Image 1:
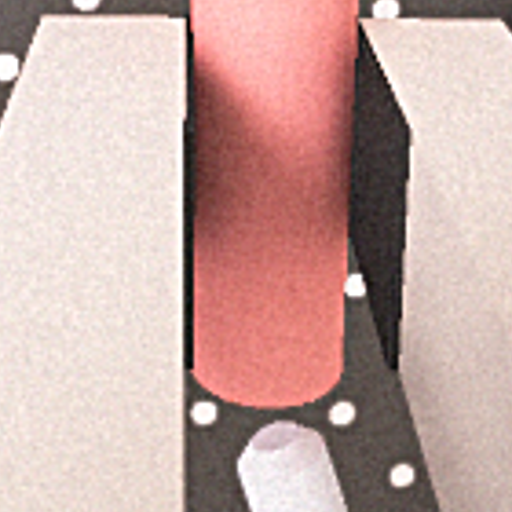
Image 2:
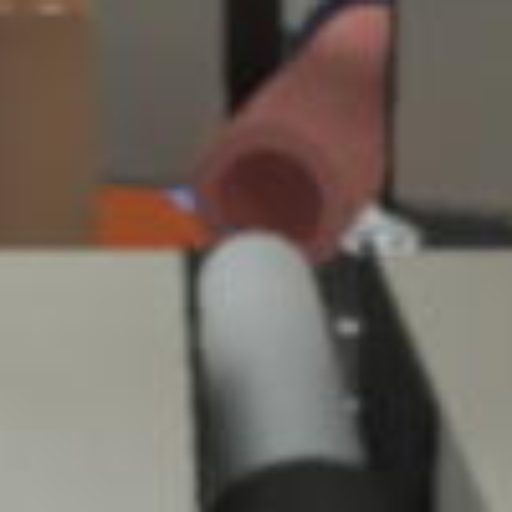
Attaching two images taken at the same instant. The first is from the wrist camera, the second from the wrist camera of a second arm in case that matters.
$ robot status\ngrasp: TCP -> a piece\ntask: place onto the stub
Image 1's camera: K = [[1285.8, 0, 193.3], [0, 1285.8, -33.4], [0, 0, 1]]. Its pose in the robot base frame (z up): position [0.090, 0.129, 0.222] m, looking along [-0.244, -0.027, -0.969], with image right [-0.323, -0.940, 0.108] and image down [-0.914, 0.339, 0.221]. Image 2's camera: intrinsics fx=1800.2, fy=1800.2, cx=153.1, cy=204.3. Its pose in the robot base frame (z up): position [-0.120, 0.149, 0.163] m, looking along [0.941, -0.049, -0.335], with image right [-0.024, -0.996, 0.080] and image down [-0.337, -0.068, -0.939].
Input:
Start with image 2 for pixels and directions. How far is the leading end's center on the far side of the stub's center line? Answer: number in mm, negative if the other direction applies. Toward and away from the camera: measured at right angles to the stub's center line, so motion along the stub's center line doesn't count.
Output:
-4

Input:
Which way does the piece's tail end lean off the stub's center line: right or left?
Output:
right

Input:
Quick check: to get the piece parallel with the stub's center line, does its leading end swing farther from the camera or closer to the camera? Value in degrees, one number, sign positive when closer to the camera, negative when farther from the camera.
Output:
0
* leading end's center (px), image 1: (265, 367)
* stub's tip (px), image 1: (275, 436)
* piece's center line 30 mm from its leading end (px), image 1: (273, 63)
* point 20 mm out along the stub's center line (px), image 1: (214, 253)
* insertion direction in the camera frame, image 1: [0.30, 0.94, 0.16]
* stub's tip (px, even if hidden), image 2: (254, 281)
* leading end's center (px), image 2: (269, 202)
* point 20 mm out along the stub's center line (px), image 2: (242, 217)
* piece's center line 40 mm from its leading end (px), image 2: (365, 83)
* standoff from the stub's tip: 9 mm
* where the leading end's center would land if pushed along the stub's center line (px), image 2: (276, 231)
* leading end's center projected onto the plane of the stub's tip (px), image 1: (294, 454)

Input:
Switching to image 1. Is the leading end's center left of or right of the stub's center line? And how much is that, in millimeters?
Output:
right, 1 mm
